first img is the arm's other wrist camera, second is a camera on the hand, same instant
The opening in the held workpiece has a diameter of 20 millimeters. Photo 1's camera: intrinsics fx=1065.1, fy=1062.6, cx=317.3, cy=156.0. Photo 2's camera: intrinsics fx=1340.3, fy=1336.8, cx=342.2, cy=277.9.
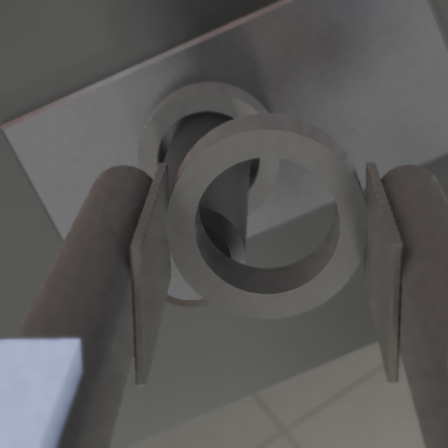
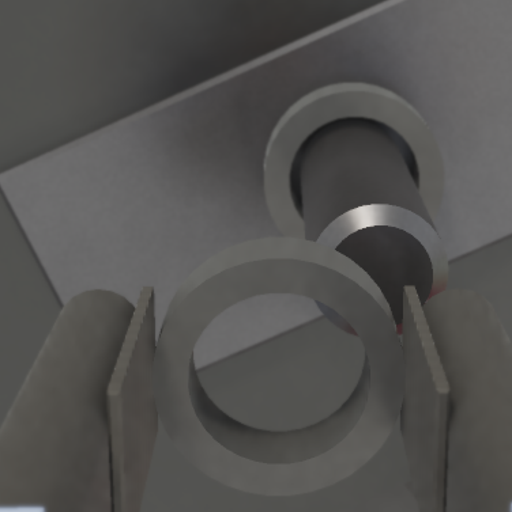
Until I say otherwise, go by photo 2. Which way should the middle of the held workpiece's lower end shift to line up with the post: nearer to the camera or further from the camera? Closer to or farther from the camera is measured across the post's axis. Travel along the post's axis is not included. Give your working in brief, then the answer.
Photo 2: leading end at (279, 351), post at (379, 277)
Photo 1: leading end at (267, 204), post at (189, 261)
Let g be the gap along the axis, d the offset away from photo 2's camera, and s the offset to the right in photo 2
s ≈ -12.5 mm
In photo 2 it looks 5.4 mm out along the axis: 0.29 g + 0.95 d + 0.14 s = 5.4
In photo 1 it looks -10.1 mm out along the axis: 0.38 g - 0.88 d + 0.29 s = -10.1
Solving: g = 0.2 mm, d = 7.5 mm
Answer: Nearer
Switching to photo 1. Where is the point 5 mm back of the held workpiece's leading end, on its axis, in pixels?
(267, 216)
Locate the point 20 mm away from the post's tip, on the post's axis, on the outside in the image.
(178, 319)
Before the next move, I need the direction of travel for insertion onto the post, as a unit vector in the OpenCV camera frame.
[-0.05, -0.28, 0.96]
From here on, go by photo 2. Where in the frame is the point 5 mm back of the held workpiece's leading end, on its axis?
(279, 366)
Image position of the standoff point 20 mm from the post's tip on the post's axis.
(394, 332)
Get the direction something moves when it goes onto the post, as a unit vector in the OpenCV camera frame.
[-0.05, -0.28, 0.96]
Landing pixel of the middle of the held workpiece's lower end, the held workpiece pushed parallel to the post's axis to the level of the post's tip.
(279, 351)
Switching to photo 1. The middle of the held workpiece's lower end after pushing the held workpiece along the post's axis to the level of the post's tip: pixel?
(267, 204)
